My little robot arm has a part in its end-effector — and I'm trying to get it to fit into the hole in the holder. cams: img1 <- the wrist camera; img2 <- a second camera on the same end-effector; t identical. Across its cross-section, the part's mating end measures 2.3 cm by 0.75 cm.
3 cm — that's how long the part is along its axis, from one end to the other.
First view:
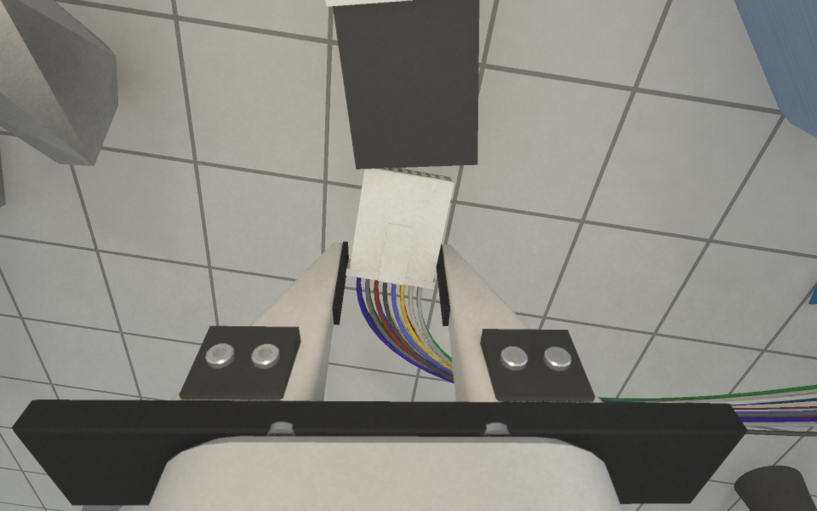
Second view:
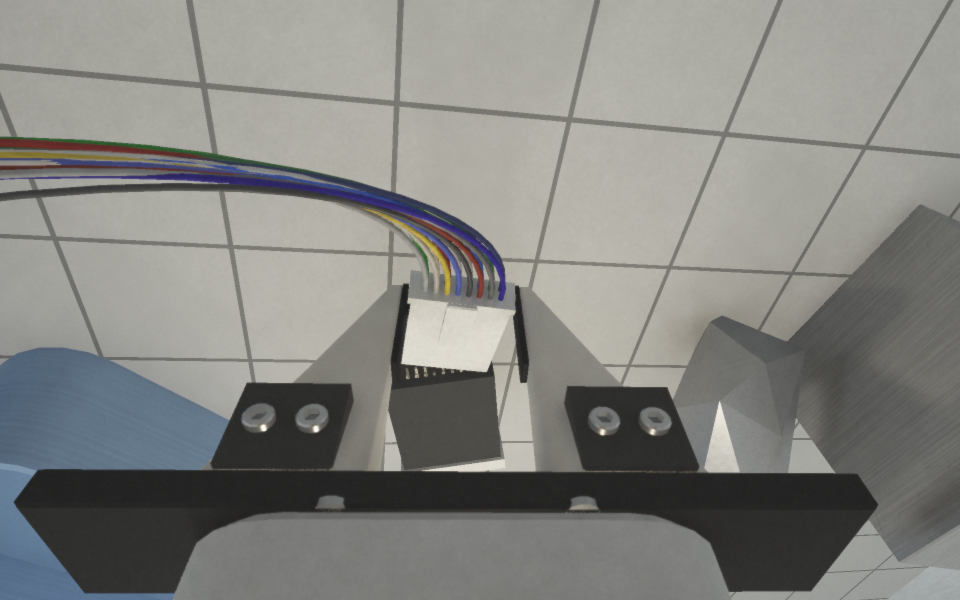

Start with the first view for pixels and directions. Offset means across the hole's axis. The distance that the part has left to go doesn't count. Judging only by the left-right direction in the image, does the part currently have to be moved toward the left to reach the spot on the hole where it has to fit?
No
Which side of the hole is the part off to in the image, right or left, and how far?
Left, 2.4 mm
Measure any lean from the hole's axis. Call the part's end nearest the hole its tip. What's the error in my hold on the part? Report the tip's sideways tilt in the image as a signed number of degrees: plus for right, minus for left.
15°
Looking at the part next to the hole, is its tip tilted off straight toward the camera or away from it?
Its tip is tilted off away from the camera.
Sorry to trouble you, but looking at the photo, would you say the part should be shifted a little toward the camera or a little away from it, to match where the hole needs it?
away
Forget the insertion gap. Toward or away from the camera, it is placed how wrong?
Too much toward the camera
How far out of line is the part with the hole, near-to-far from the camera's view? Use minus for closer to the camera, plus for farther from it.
-1.0 mm
